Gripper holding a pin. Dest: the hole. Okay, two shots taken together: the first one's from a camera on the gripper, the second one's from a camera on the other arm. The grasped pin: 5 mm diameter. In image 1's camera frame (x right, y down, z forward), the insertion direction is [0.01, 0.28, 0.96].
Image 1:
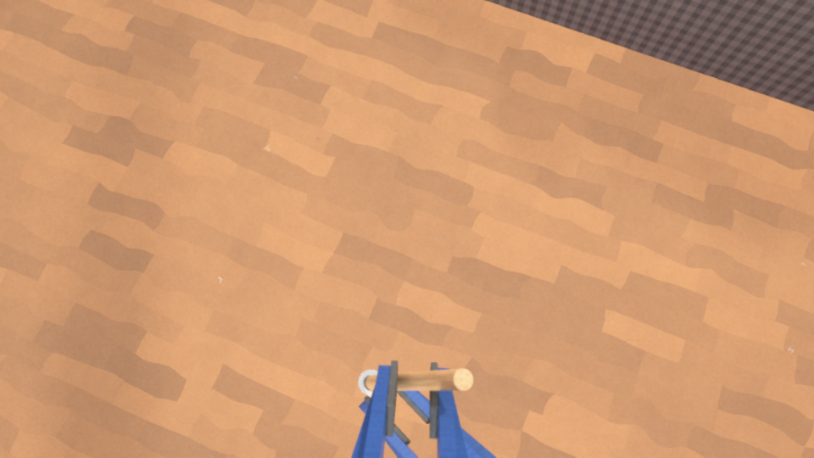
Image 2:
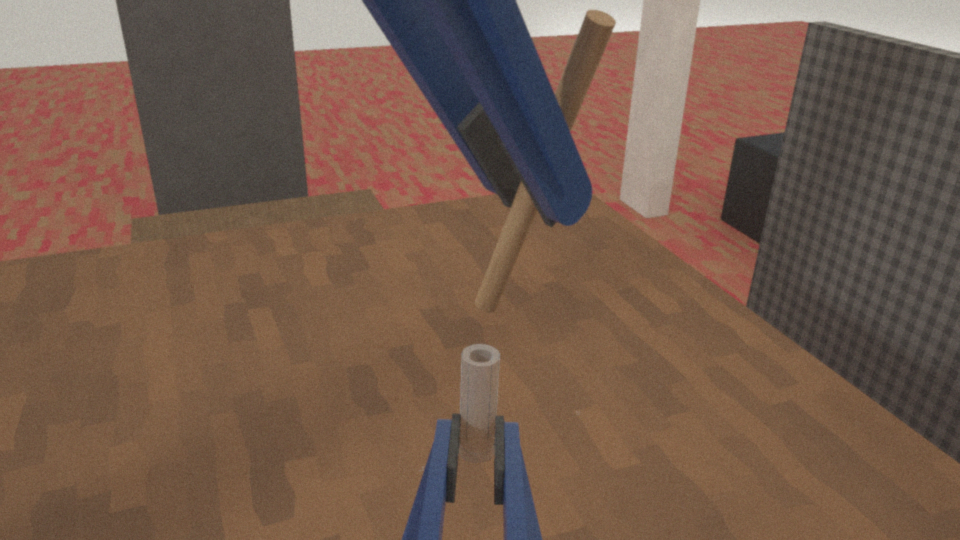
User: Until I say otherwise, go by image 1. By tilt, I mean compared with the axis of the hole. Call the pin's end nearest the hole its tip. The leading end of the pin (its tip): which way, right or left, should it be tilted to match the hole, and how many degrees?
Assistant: Right, 21°

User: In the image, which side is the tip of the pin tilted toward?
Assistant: Left

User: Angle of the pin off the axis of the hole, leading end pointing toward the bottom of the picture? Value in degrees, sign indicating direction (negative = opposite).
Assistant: -2

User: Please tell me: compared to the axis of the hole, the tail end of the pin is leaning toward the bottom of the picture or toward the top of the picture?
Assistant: down
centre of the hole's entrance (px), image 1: [370, 382]
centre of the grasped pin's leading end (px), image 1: [373, 382]
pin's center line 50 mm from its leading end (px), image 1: [431, 380]
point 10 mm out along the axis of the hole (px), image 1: [369, 381]
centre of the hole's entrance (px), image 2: [480, 354]
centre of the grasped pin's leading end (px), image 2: [486, 304]
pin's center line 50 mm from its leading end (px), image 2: [560, 118]
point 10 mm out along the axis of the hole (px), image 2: [482, 318]
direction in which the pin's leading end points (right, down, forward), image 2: [-0.26, 0.68, 0.69]
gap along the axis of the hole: 14.8 mm
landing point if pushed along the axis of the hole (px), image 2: [483, 359]
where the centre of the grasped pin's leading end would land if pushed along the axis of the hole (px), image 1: [375, 384]
